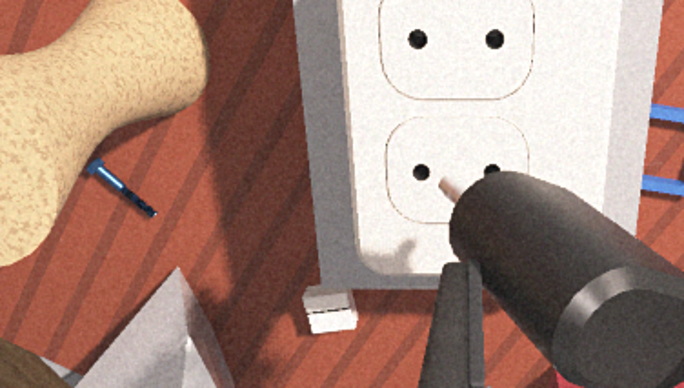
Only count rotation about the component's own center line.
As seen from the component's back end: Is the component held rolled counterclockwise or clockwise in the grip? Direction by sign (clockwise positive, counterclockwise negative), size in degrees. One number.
26
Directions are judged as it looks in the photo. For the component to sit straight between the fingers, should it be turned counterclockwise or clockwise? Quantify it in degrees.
26° counterclockwise
